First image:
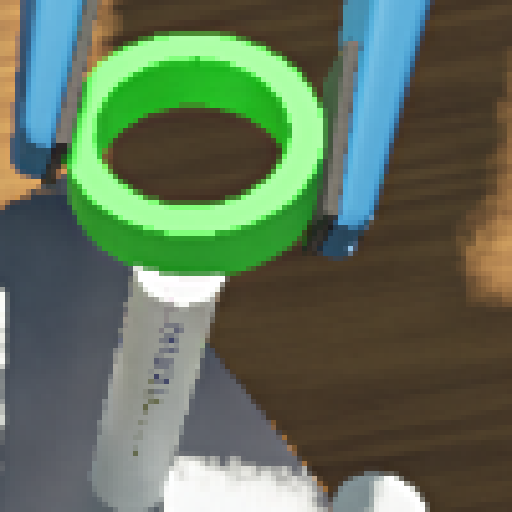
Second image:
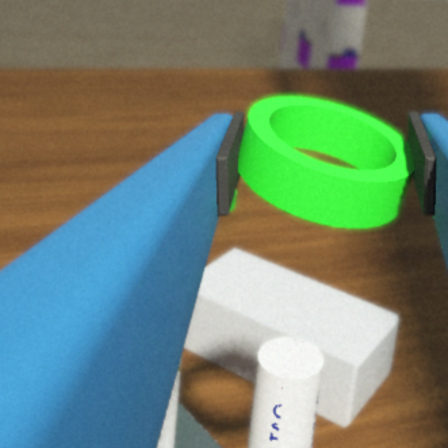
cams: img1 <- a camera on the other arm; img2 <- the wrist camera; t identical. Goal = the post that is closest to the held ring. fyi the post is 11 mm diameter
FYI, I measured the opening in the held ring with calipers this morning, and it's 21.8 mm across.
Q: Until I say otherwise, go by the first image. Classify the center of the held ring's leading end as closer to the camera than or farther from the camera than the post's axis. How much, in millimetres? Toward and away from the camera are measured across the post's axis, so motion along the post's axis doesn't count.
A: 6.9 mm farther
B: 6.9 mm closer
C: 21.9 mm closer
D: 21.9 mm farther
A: B
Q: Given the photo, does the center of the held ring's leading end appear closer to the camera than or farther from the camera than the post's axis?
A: closer
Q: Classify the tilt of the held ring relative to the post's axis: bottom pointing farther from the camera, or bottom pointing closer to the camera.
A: closer
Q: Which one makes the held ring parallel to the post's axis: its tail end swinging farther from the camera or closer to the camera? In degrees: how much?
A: closer, 3 deg
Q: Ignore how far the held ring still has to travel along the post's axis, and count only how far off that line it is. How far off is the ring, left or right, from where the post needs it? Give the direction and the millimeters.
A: 0.8 mm left
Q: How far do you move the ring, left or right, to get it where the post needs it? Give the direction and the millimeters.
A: 0.8 mm right
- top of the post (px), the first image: [179, 265]
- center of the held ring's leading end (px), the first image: [193, 178]
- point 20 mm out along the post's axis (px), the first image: [200, 176]
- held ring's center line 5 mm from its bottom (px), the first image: [192, 150]
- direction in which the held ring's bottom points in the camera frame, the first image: [0.13, 0.68, 0.72]
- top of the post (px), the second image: [290, 357]
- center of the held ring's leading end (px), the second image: [319, 179]
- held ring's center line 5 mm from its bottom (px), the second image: [327, 153]
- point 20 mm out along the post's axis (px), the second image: [304, 249]
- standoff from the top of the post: 29.3 mm
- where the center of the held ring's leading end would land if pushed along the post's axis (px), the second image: [299, 333]
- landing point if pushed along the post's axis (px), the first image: [162, 310]
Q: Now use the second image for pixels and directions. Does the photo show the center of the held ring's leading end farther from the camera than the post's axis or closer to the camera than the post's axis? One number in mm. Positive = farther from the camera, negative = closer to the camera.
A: 6.9
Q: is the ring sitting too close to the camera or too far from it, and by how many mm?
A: too far from the camera, 6.9 mm
